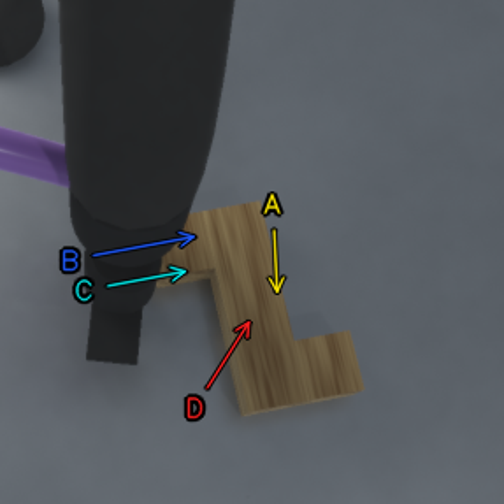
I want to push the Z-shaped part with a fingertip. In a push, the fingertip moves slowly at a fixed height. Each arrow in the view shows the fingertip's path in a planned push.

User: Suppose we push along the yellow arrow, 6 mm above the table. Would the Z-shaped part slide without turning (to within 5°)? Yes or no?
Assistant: Yes
